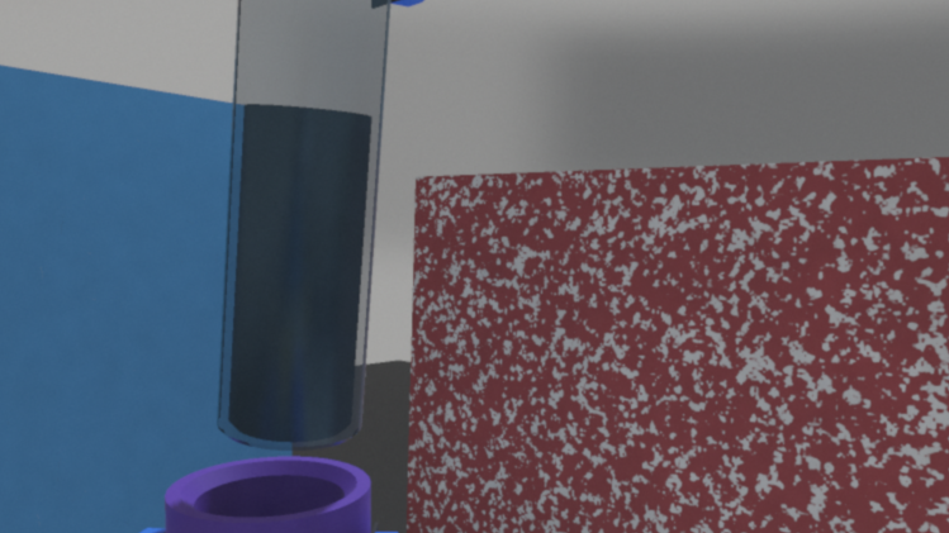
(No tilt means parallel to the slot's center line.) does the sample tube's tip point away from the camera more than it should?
yes

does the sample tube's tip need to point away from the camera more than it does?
no

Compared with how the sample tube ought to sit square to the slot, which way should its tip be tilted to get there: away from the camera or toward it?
Toward it

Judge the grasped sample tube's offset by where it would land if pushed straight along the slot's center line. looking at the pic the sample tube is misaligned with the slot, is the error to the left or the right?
to the right

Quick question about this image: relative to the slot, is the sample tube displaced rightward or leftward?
It's displaced rightward.

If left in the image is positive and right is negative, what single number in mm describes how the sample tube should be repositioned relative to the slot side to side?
+3.1 mm

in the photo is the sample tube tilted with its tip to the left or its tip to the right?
left
